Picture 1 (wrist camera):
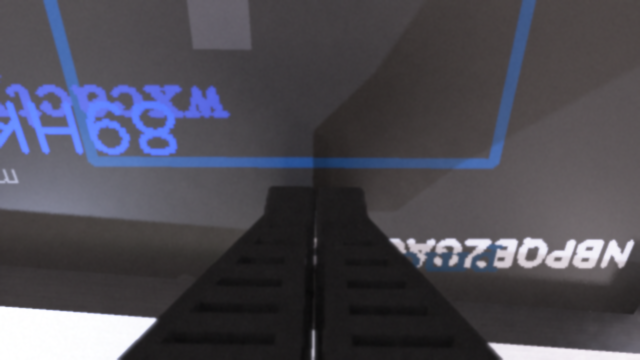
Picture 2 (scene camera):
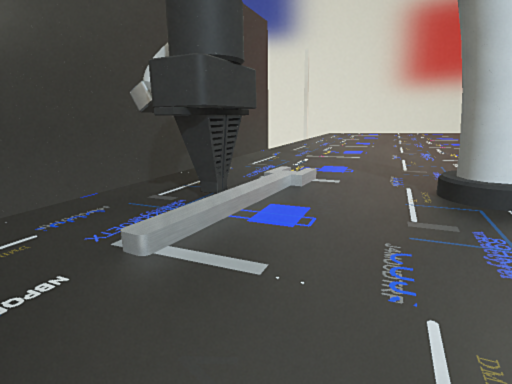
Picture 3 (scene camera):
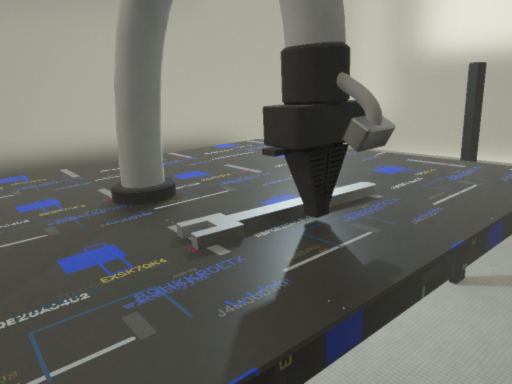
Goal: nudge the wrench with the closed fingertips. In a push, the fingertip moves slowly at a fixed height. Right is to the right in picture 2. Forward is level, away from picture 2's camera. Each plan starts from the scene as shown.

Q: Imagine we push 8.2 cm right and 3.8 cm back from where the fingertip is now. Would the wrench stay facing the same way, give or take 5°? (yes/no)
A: no

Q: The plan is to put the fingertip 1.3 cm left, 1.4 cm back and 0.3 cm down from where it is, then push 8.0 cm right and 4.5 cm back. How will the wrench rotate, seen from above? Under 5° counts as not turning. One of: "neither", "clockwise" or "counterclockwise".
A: counterclockwise

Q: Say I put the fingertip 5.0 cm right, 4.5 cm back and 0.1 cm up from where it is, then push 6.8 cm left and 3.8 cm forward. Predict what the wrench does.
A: It slides, and turns clockwise by about 30° (seen from above).

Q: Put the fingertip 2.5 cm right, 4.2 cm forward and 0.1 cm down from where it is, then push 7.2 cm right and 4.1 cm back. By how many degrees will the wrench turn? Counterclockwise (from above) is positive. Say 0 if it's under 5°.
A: -27

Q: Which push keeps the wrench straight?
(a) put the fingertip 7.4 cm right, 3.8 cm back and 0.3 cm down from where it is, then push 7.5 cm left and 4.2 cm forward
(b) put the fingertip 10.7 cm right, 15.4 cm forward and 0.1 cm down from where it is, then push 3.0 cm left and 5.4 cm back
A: (b)

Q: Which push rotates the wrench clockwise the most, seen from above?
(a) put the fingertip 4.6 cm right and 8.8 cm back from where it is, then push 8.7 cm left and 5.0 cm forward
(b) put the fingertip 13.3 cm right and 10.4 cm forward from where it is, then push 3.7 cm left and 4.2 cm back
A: (a)

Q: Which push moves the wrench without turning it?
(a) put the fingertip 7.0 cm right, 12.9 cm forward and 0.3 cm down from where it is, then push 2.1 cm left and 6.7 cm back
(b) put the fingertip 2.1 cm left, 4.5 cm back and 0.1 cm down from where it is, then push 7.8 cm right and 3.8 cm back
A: (a)

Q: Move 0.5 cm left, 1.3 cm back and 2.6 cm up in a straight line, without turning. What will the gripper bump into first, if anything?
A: Nothing
